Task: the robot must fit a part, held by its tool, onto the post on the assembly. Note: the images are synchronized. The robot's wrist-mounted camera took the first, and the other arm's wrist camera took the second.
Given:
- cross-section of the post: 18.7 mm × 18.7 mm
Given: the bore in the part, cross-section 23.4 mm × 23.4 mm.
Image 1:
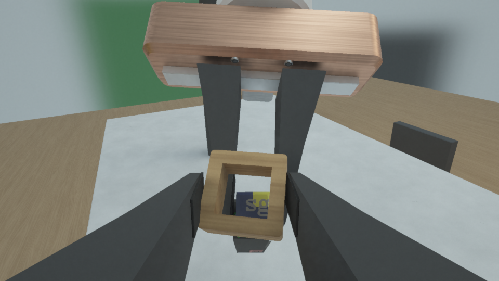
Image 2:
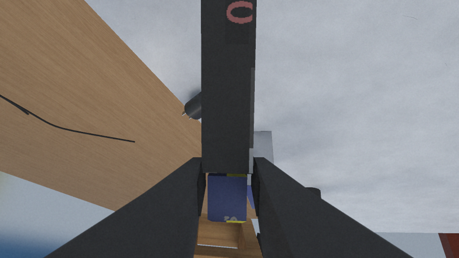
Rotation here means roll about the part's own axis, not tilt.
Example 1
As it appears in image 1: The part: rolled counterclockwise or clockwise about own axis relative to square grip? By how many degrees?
8° clockwise
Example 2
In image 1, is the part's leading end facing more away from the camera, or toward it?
away
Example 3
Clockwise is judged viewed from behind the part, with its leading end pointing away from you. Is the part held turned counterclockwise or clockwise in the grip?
clockwise
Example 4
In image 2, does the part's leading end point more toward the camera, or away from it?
toward
